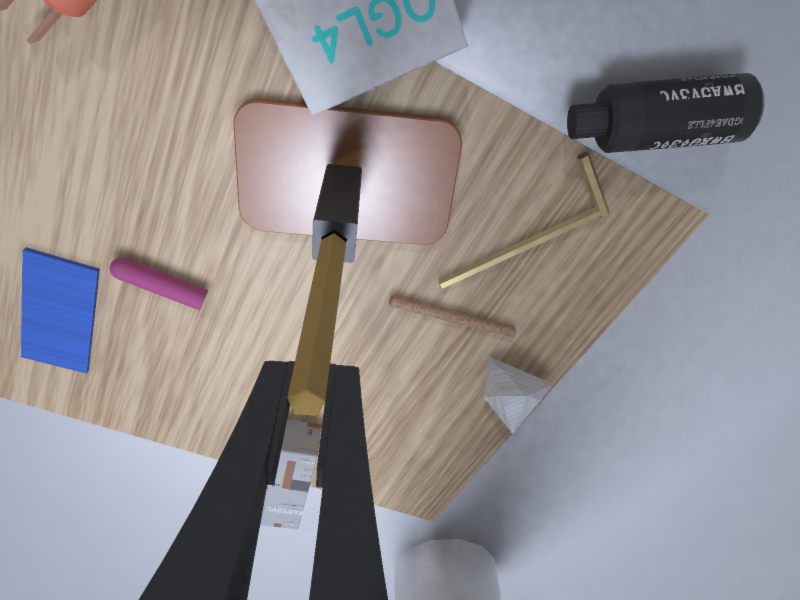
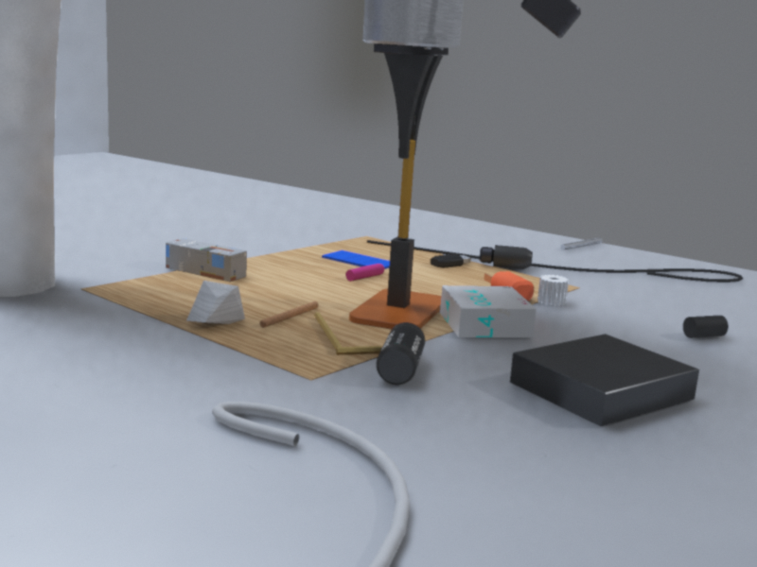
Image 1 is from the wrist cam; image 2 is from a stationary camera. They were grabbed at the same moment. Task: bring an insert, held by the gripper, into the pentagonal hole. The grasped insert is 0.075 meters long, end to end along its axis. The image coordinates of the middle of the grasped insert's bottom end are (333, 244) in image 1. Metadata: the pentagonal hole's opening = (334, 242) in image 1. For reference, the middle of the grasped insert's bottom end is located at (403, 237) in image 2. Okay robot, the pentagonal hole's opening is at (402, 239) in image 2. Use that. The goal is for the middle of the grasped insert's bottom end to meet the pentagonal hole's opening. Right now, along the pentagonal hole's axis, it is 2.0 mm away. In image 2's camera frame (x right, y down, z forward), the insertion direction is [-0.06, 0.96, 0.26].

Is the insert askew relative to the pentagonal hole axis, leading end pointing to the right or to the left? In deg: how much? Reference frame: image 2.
0°

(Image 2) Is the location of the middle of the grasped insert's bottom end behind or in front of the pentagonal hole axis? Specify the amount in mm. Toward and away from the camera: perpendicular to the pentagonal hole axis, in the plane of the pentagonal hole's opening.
0.0 mm

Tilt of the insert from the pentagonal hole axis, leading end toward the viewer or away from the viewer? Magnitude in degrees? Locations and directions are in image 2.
0°
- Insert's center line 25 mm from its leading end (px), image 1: (326, 284)
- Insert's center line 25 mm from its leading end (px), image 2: (405, 205)
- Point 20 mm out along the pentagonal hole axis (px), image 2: (404, 214)
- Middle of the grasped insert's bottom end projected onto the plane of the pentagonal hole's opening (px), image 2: (402, 239)
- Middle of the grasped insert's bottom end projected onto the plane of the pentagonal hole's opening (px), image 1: (334, 242)

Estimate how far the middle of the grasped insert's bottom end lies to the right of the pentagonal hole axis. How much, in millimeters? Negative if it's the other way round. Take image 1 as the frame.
0.0
